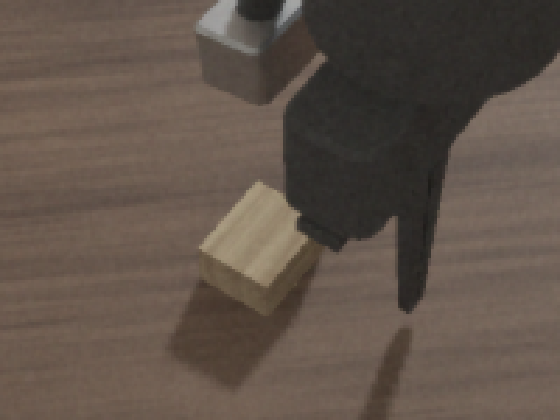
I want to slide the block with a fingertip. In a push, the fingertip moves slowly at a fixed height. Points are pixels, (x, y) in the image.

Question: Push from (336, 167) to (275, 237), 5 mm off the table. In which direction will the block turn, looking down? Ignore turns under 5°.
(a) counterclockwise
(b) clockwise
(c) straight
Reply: c
